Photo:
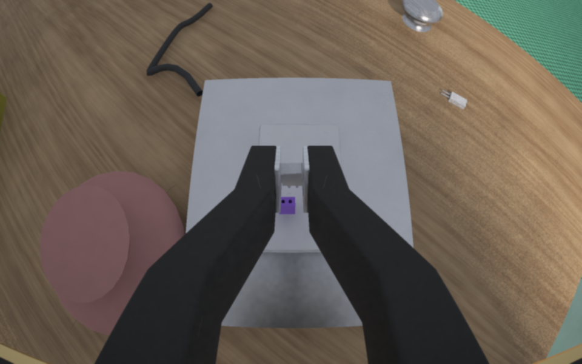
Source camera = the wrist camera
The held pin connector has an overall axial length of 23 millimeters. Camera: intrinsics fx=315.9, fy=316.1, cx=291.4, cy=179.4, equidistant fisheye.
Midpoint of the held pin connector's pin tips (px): (293, 186)
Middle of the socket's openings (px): (286, 201)
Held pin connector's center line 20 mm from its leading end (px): (291, 171)
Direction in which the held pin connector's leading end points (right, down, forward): [0.04, 0.30, 0.95]
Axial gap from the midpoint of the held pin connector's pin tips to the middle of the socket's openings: 19.9 mm
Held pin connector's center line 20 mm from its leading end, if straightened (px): (293, 169)
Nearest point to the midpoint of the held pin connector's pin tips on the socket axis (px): (285, 189)
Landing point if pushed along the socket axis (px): (293, 199)
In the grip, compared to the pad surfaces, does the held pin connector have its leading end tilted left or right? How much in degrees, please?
Right, 2°
